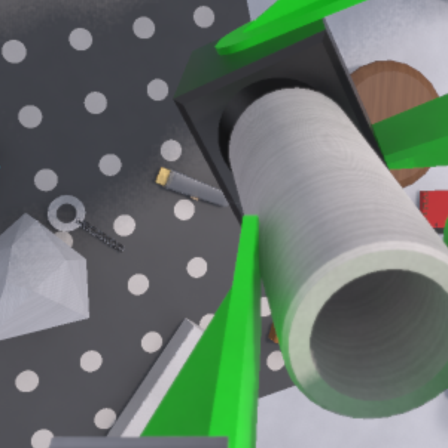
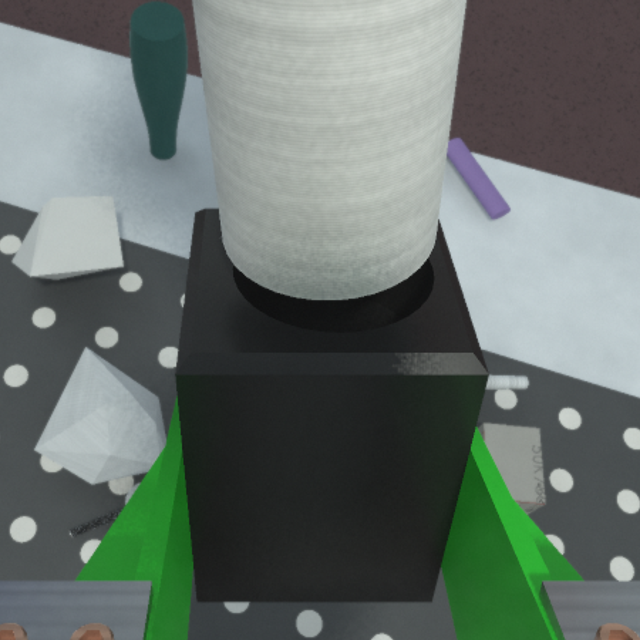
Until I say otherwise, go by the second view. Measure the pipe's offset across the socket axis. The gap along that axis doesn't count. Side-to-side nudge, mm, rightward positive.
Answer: 1 mm
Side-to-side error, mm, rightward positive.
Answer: -1 mm
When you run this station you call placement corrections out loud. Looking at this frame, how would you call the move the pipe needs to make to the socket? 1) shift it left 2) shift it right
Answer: 2
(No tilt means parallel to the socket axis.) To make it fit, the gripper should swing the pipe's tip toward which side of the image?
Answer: Left
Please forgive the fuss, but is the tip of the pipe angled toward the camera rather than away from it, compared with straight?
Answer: No
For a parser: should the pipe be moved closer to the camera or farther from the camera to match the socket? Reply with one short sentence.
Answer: It should be moved farther from the camera.
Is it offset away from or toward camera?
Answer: Toward
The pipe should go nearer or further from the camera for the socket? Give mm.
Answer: Further, 3 mm.
